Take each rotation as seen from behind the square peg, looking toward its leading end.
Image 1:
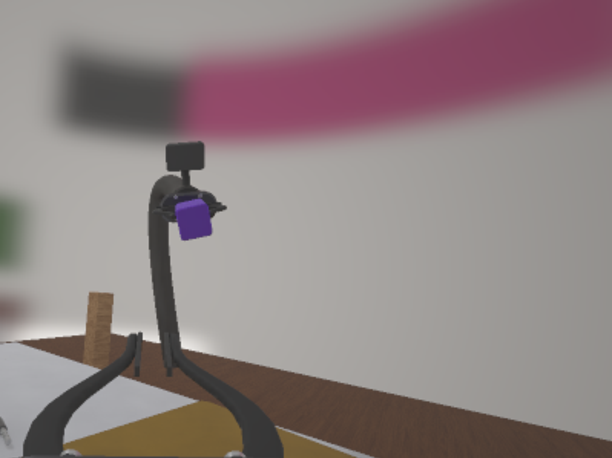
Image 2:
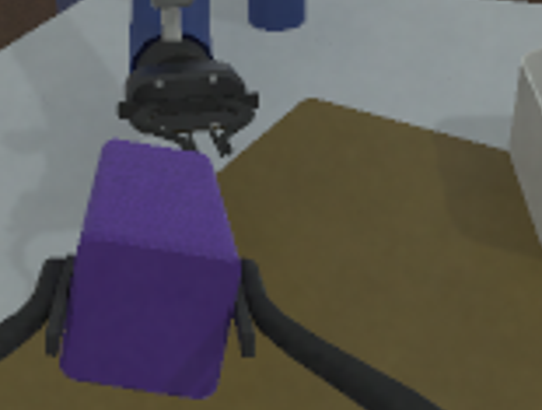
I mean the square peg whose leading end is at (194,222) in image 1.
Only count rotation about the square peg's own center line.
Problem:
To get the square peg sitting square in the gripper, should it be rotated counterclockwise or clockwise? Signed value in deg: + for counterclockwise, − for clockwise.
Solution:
9
